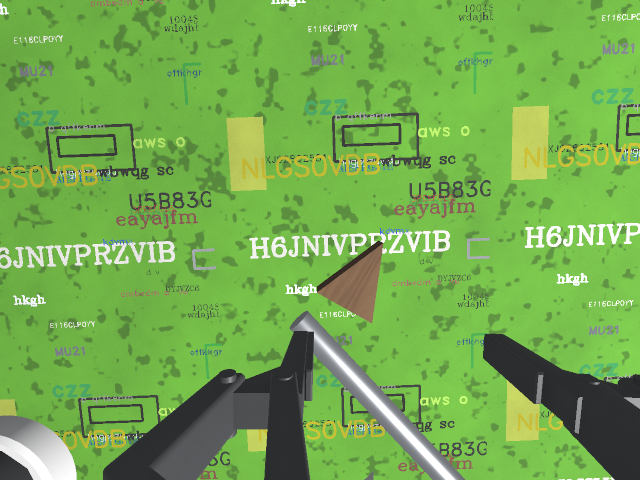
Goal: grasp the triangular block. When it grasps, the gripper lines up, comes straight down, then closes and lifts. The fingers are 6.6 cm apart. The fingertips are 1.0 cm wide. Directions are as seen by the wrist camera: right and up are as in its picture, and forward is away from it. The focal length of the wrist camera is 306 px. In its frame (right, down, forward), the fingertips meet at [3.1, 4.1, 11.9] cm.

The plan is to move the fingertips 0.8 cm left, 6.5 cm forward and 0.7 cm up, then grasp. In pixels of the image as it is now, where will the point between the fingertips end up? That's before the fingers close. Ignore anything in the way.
[358, 296]

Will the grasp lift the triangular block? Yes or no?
No

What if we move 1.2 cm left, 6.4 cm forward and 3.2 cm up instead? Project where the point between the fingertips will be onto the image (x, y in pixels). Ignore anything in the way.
[351, 255]

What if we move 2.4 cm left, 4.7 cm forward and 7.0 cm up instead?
[332, 185]
